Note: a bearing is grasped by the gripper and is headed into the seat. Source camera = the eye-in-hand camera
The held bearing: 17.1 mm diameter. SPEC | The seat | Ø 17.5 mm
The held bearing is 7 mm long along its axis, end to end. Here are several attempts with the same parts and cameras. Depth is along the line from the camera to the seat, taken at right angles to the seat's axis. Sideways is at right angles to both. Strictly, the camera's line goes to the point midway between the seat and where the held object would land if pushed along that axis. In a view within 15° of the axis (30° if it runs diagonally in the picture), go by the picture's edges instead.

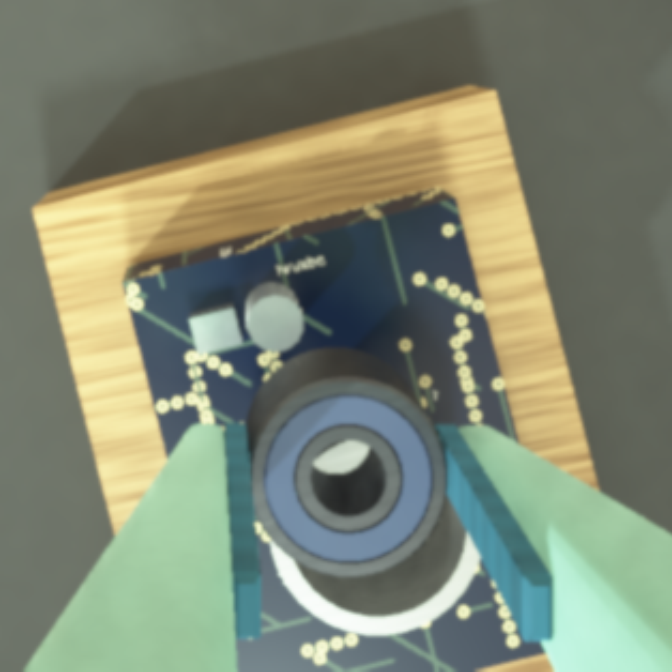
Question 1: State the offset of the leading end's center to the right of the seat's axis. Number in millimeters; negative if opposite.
-1.0
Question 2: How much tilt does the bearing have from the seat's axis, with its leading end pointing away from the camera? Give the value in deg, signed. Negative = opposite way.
0
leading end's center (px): [335, 438]
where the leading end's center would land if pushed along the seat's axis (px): [330, 423]

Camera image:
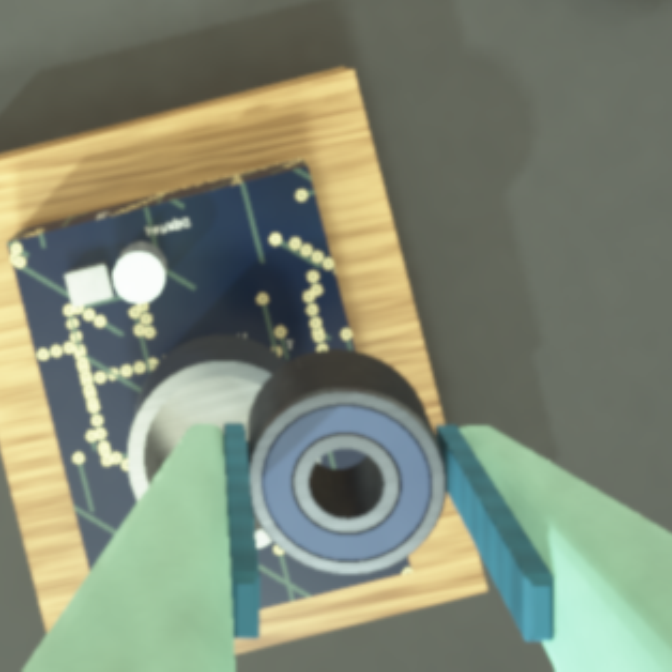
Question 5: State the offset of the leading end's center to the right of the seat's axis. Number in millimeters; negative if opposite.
11.7
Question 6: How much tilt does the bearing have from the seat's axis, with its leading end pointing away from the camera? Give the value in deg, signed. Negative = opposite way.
-6
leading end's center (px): [337, 436]
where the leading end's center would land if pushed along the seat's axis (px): [319, 381]

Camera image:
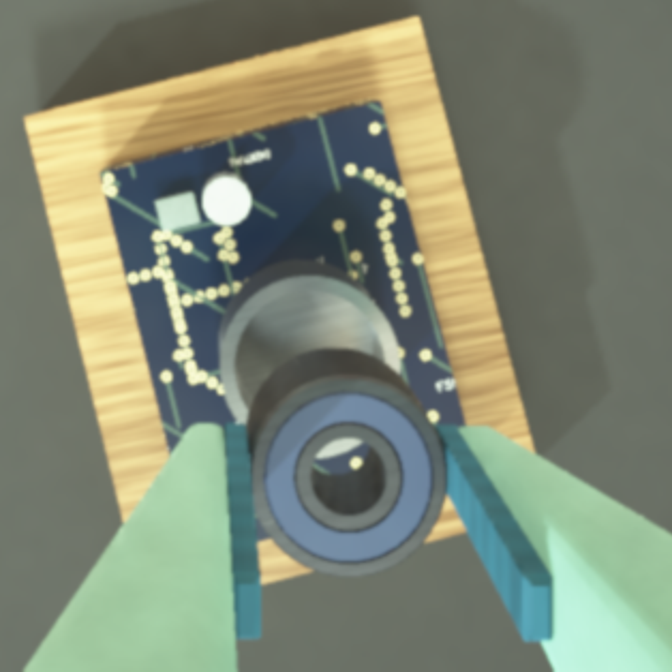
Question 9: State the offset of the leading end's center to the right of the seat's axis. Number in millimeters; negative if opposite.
0.1
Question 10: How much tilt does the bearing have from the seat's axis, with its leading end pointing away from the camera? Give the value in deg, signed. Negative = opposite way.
0
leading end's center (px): [335, 439]
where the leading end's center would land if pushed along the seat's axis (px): [310, 366]

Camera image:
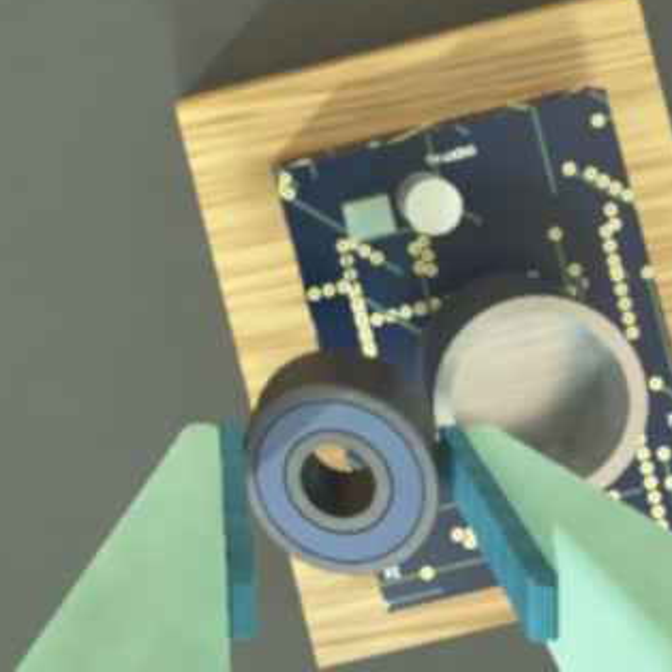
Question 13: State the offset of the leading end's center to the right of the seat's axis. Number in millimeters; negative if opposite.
-18.0
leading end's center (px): [342, 437]
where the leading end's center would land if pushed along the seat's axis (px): [335, 415]

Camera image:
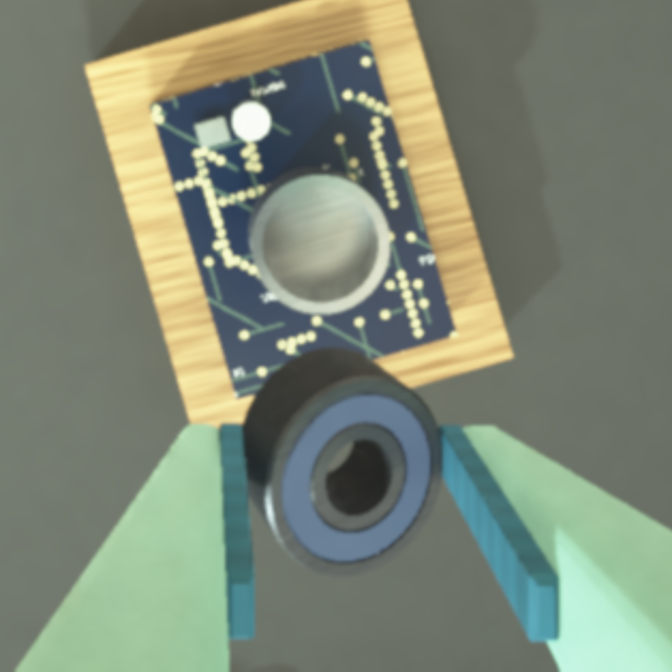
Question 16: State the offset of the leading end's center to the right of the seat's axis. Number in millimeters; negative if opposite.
-8.0
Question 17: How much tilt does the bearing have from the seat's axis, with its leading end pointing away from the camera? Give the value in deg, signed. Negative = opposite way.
-7
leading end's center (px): [323, 439]
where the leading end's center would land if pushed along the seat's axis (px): [279, 284]

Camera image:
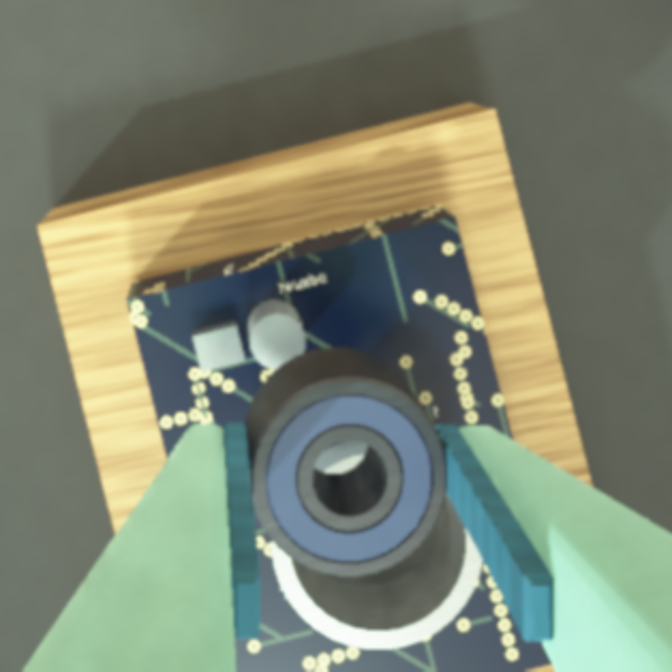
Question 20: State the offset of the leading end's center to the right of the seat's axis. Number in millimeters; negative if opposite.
-0.9
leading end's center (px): [334, 438]
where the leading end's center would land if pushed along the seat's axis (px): [327, 417]

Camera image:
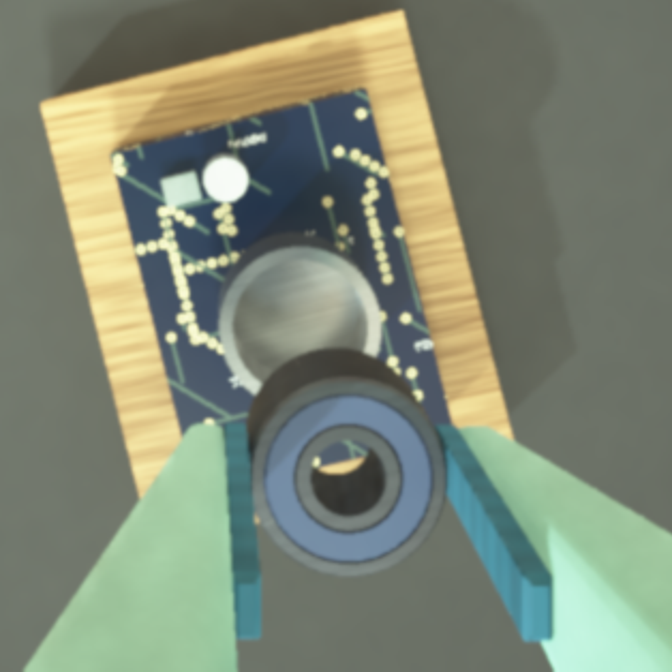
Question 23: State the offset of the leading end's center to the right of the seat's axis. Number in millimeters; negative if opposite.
0.0
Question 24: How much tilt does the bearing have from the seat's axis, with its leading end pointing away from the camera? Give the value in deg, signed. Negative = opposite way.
0
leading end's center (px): [335, 438]
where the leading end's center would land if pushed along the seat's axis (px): [300, 328]

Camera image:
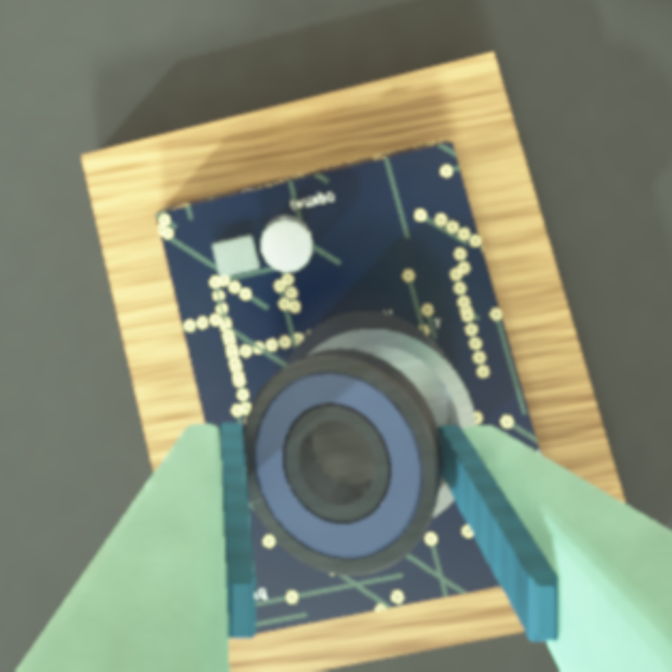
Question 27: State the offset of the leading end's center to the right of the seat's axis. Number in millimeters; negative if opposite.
-3.2
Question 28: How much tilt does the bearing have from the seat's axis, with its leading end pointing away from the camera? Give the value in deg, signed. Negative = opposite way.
13
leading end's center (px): [347, 446]
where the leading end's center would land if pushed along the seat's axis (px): [339, 398]
